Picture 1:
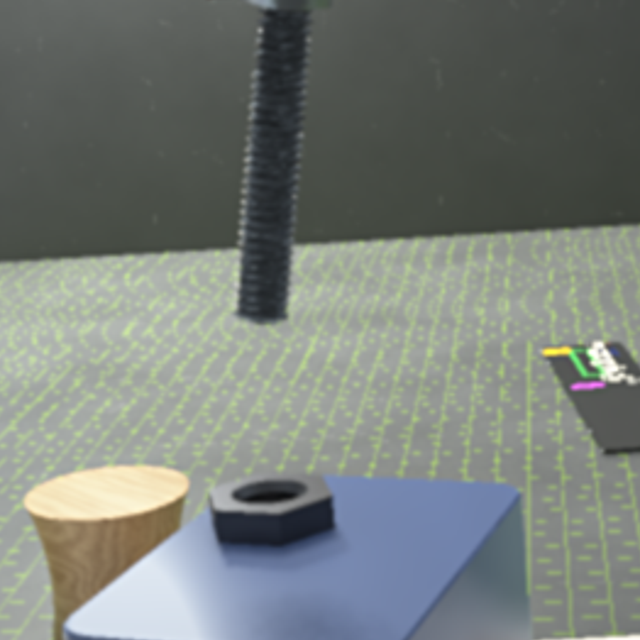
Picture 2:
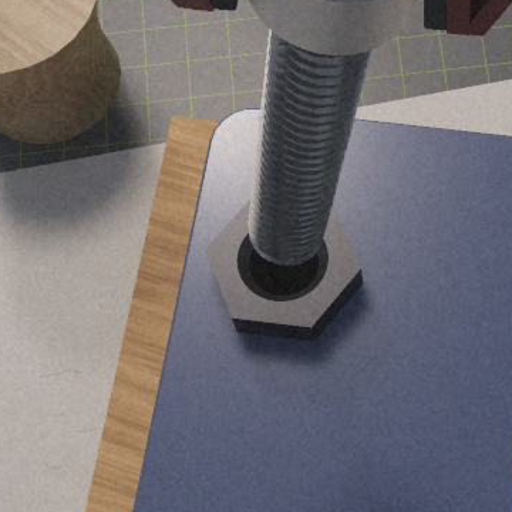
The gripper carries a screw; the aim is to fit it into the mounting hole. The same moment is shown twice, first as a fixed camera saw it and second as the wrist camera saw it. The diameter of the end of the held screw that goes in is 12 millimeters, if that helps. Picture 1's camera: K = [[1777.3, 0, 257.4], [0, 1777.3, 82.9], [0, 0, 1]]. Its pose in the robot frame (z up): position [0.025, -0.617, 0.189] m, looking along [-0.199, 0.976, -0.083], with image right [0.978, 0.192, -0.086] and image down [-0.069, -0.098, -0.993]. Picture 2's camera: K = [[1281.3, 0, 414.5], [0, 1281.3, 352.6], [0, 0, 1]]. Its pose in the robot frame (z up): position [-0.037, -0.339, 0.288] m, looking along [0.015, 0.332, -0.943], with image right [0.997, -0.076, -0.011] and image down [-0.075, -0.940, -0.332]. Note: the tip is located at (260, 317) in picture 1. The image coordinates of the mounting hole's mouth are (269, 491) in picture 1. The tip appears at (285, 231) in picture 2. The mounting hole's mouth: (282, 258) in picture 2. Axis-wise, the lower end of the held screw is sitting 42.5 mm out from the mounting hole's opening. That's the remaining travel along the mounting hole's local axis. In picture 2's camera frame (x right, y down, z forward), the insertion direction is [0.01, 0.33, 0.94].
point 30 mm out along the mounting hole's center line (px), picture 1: (258, 359)
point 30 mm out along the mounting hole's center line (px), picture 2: (263, 186)
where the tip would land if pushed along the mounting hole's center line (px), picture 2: (310, 328)
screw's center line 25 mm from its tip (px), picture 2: (299, 158)
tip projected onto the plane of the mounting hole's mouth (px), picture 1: (277, 513)
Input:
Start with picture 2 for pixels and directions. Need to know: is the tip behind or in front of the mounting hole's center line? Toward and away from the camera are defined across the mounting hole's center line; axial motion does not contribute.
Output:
in front
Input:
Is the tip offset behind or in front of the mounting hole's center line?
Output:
in front
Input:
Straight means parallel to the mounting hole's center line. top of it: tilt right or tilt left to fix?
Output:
left
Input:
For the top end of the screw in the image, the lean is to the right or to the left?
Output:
right
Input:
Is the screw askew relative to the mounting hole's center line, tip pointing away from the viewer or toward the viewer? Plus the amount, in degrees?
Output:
4° away
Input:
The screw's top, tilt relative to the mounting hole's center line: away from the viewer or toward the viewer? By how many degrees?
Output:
4° toward
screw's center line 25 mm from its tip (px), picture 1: (270, 202)
